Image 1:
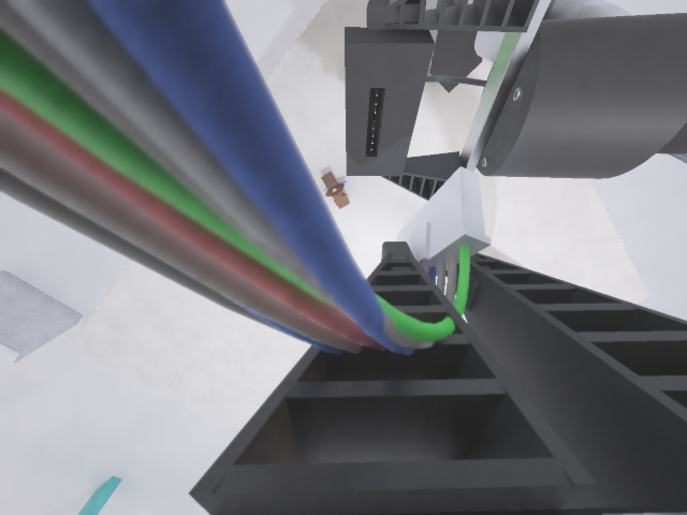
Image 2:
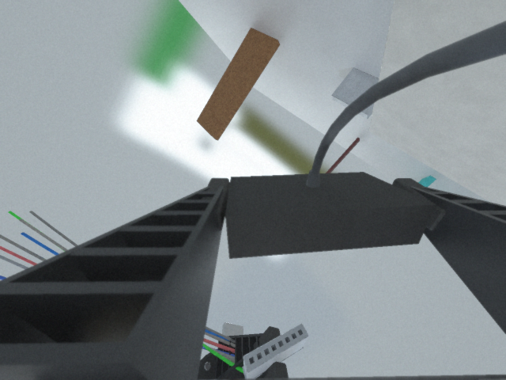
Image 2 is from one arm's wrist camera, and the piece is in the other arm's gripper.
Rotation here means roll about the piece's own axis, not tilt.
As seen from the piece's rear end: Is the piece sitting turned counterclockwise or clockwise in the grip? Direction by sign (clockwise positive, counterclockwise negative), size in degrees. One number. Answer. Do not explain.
+18.1
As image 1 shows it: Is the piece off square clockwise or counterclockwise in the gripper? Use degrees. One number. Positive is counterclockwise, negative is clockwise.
-18.1
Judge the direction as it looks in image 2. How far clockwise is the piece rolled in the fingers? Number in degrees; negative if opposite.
-18.1
